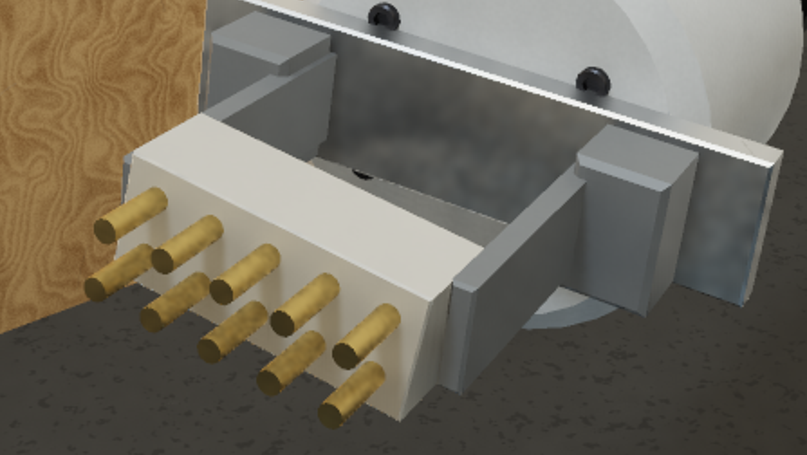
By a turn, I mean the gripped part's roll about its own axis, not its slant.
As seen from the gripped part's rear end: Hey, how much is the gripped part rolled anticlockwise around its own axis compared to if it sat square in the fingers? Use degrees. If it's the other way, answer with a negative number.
6
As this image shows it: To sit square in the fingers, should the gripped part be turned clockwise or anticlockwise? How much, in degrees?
Anticlockwise, 6°
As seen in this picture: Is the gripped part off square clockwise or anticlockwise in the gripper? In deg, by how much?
Clockwise, 6°
